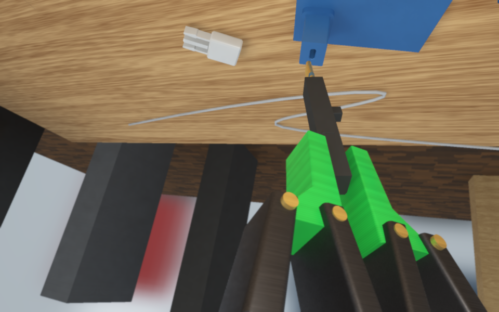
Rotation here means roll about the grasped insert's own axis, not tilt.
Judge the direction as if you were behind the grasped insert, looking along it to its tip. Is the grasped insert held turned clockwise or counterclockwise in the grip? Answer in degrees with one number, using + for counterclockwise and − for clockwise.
+24.9
